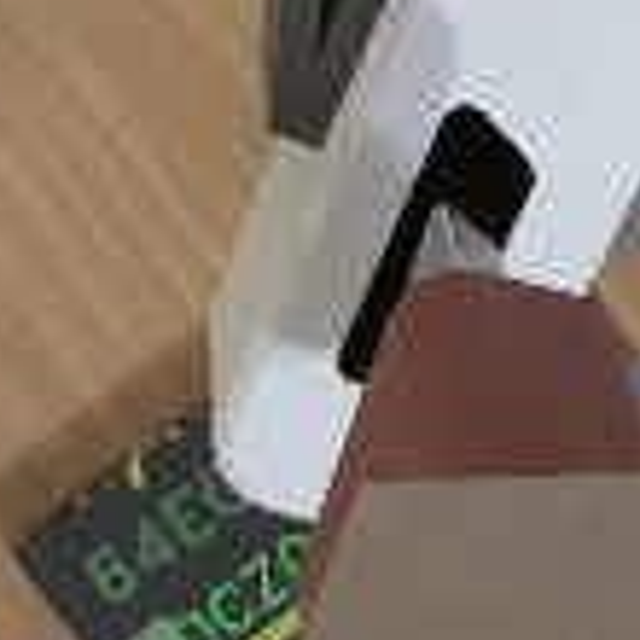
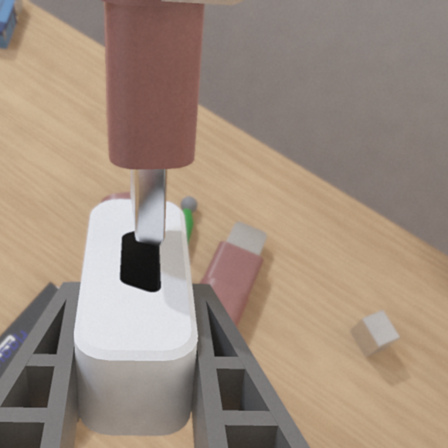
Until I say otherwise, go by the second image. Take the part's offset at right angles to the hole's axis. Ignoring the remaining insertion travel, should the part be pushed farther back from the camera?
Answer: No.
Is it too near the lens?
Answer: No
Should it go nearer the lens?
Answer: Yes
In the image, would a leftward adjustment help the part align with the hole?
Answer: Yes
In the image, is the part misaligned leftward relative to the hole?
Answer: No
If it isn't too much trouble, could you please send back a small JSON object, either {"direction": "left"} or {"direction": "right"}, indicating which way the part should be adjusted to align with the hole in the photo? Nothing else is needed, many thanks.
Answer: {"direction": "left"}
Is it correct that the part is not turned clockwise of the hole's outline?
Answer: Yes
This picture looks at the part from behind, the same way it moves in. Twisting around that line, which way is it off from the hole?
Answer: Counterclockwise.
